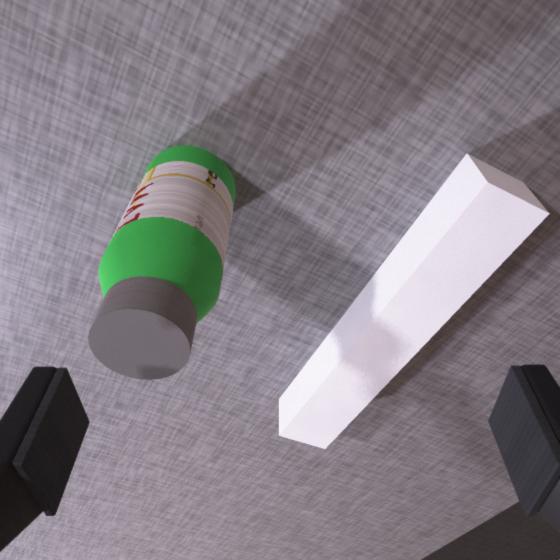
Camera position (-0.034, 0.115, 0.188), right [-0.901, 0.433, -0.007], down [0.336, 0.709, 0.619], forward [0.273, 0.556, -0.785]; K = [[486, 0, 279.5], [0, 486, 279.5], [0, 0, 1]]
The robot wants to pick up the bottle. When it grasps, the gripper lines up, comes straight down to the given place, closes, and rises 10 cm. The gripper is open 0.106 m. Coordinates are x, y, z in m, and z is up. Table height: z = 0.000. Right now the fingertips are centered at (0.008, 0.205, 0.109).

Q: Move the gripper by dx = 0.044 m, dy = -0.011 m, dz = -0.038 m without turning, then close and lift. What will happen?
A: It's held firmly, and lifts cleanly.
